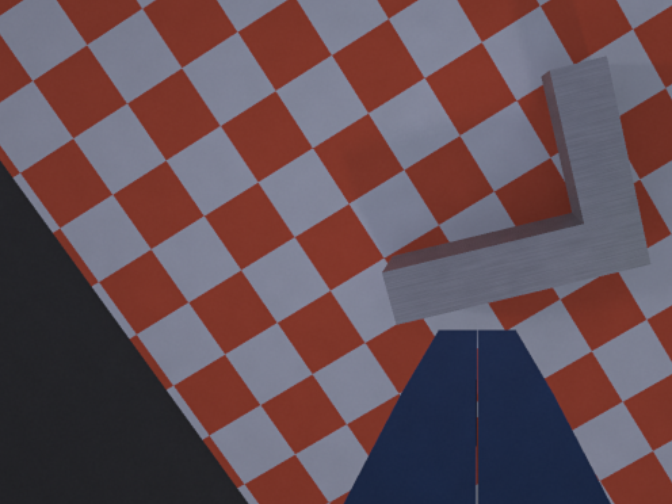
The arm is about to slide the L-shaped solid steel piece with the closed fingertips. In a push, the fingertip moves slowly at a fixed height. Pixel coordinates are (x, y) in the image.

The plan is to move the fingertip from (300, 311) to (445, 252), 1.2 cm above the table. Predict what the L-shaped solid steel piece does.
It slides along with almost no turn.
